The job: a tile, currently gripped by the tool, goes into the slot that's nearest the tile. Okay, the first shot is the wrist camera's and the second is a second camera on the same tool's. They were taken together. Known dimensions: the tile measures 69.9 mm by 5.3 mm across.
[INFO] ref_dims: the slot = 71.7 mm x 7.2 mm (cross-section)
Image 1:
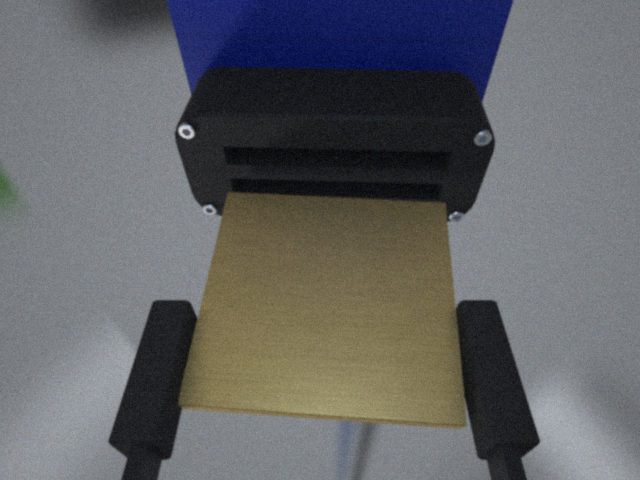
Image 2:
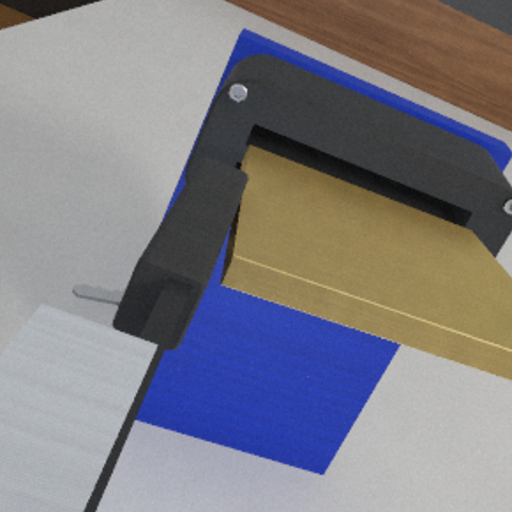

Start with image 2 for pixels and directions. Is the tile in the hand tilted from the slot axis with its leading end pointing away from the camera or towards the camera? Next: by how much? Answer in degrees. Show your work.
Leading end at [361, 197]
50 mm back along its center line: [401, 287]
If it were straight, that would be at [376, 321]
The difference has a component of 27.2 px towards the camera
At about 4.21 px/mm, that's 27.2 / 4.21 = 6.5 mm
Its back end leans asin(6.5 / 50) = 7° that way, so its leading end points away from the camera
So: away, 7 degrees

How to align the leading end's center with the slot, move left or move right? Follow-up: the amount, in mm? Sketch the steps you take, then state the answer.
Leading end at [361, 197], slot at [362, 179]
Gap along the axis ≈ 8.1 mm
Pushed straight in, it lands at [360, 184]
Its miss has a component of 3.2 px left
Scale that way ≈ 3.36 px/mm
Offset = 3.2 / 3.36 = 1.0 mm
So: right, 1.0 mm

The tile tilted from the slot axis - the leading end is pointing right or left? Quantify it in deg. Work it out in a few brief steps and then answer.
Leading end at [361, 197]
50 mm back along its center line: [401, 287]
If it were straight, that would be at [376, 321]
The difference has a component of 28.9 px right
At about 5.07 px/mm, that's 28.9 / 5.07 = 5.7 mm
Its back end leans asin(5.7 / 50) = 7° that way, so its leading end points left
So: left, 7 degrees
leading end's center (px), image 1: [335, 202]
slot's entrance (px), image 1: [335, 189]
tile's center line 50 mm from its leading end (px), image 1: [324, 353]
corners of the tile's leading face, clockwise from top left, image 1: [227, 191], [445, 202], [441, 212], [231, 201]
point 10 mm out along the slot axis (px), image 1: [334, 209]
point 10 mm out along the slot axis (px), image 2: [364, 196]
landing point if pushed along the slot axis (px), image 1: [336, 185]

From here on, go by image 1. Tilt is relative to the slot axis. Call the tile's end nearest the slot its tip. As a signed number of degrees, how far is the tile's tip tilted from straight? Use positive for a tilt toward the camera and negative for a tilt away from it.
+10°

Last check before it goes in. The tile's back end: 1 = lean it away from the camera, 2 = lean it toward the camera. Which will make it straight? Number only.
2
